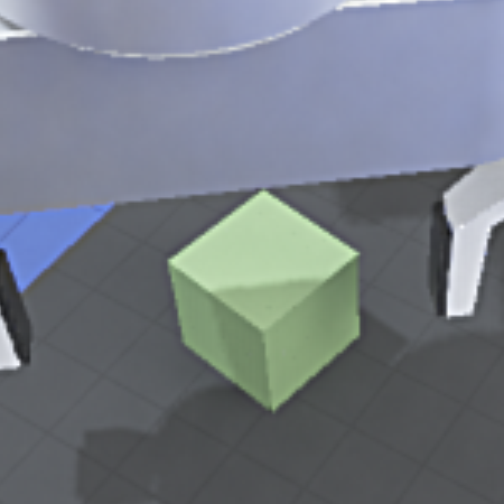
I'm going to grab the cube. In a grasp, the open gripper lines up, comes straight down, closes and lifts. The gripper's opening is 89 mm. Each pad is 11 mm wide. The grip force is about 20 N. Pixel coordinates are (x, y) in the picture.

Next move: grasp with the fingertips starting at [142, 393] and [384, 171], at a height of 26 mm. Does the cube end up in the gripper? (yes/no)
yes
